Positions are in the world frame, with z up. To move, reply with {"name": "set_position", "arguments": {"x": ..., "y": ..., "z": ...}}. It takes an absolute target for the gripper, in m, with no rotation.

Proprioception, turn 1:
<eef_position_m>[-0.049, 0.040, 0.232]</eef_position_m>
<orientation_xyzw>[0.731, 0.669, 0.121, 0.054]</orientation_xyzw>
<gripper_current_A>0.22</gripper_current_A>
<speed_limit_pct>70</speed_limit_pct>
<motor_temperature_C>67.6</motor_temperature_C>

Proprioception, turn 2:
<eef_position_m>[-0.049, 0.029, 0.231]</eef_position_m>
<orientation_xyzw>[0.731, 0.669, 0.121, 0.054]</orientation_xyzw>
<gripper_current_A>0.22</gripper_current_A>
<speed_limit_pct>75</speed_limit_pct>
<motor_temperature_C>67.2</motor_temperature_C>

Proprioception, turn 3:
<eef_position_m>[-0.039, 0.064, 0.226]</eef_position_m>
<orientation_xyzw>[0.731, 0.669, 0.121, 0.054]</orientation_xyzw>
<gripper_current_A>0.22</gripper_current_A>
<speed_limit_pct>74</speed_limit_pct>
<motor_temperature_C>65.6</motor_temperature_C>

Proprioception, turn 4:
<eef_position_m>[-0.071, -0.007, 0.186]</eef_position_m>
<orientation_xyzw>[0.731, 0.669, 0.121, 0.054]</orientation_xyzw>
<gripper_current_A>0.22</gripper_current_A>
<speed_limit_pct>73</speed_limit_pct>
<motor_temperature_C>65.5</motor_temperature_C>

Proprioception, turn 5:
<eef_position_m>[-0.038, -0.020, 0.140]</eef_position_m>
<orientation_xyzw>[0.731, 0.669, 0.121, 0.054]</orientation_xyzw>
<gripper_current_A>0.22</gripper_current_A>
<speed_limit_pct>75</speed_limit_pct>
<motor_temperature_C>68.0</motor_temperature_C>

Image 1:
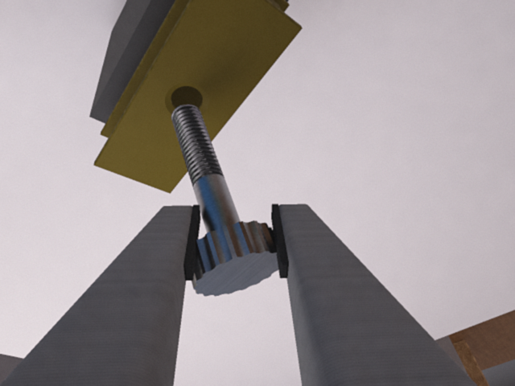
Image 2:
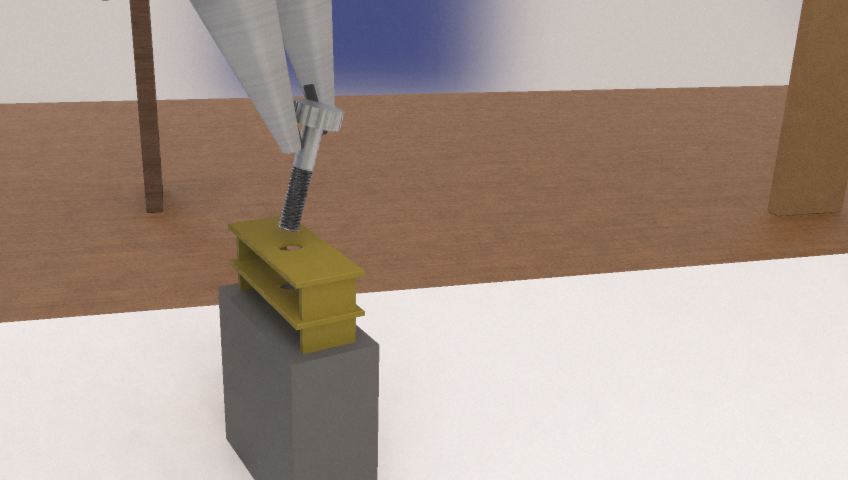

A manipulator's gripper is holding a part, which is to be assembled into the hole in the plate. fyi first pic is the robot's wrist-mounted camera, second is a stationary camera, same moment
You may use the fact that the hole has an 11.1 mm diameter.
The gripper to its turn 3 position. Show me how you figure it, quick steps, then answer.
Now at [-0.038, -0.020, 0.140]
Move by [-0.001, 0.084, 0.086]
x: -0.038 - 0.001 = -0.039
y: -0.020 + 0.084 = 0.064
z: 0.140 + 0.086 = 0.226
So: {"name": "set_position", "arguments": {"x": -0.039, "y": 0.064, "z": 0.226}}

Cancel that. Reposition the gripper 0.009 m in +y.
{"name": "set_position", "arguments": {"x": -0.038, "y": -0.011, "z": 0.140}}

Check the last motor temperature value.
68.0 C

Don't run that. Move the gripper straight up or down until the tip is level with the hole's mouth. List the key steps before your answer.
Now at [-0.038, -0.020, 0.140]
Move by [0.000, 0.000, -0.008]
x: -0.038 + 0.000 = -0.038
y: -0.020 + 0.000 = -0.020
z: 0.140 - 0.008 = 0.132
So: {"name": "set_position", "arguments": {"x": -0.038, "y": -0.020, "z": 0.132}}
